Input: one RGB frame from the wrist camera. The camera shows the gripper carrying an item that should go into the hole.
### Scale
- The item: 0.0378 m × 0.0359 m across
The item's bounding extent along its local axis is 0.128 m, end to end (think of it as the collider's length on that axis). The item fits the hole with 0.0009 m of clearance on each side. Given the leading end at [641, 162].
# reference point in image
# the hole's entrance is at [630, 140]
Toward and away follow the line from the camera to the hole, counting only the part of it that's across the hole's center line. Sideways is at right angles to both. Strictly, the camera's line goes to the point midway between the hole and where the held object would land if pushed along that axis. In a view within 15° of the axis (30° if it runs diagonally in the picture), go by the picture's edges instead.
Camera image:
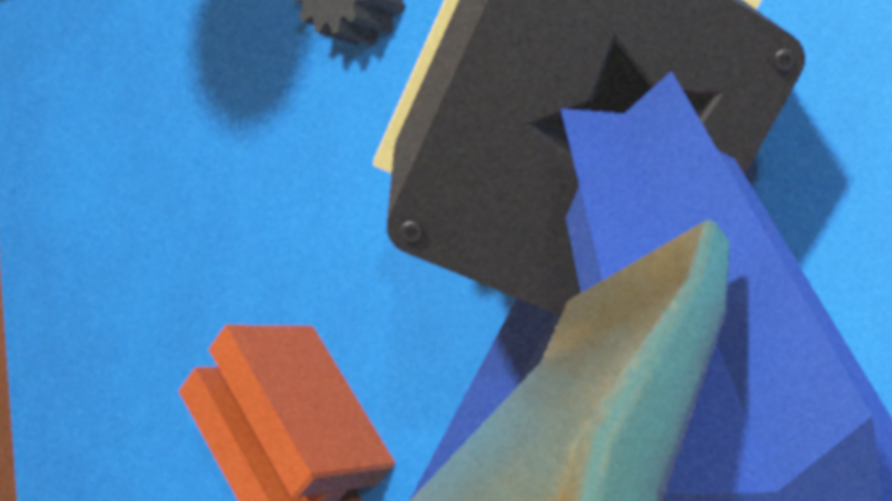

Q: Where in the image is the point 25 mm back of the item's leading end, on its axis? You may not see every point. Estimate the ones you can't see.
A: [659, 208]

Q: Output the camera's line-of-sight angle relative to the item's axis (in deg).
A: 21

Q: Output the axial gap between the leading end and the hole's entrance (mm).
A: 16.7

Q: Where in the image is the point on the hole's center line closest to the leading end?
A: [642, 163]

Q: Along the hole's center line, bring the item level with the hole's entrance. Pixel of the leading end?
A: [628, 139]

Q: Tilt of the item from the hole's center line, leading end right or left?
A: right

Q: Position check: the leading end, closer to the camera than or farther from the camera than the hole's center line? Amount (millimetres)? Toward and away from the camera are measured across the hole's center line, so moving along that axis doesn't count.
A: 0.3 mm closer

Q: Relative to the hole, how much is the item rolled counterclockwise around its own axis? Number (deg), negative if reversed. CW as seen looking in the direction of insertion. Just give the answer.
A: -25

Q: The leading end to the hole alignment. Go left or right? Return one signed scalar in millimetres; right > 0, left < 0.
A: 0.2

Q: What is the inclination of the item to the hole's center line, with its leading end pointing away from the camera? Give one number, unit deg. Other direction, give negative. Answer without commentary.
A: -1

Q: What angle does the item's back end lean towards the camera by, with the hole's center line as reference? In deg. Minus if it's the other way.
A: -1

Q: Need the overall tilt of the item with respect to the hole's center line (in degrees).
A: 3
